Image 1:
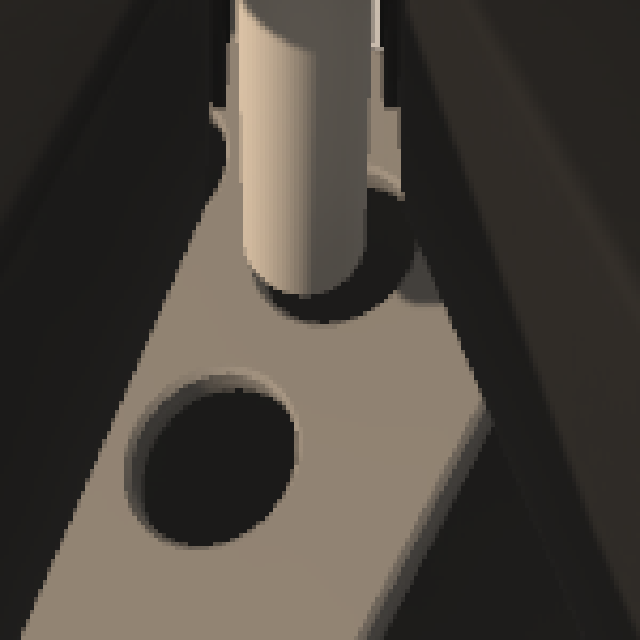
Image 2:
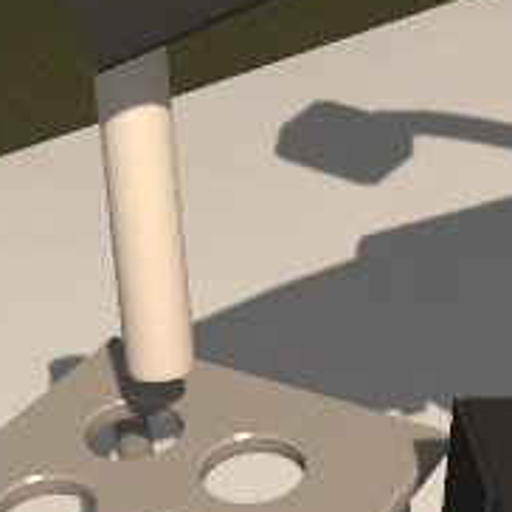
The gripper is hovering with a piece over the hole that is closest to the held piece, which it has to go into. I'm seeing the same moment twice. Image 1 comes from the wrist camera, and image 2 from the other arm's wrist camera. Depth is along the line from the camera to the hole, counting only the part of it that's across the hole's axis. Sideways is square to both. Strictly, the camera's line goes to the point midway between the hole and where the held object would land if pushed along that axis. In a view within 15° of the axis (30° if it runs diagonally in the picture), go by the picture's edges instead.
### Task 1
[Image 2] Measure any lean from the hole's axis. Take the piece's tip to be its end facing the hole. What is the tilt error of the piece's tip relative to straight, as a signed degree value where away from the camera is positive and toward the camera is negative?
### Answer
-17°
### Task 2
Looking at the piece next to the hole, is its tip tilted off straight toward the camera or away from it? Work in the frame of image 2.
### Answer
Its tip is tilted off toward the camera.
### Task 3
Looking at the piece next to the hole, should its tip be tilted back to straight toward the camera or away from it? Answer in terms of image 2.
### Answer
Its tip should be tilted back away from the camera.
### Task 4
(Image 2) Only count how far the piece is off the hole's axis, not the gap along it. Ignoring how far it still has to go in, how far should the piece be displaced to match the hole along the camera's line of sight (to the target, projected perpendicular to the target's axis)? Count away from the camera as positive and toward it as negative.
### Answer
+0.7 mm
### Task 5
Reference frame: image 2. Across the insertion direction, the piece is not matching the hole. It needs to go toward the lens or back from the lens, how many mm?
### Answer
Back from the lens, 0.7 mm.
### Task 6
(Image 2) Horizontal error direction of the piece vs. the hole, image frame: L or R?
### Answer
R
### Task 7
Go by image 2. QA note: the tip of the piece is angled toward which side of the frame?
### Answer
Left
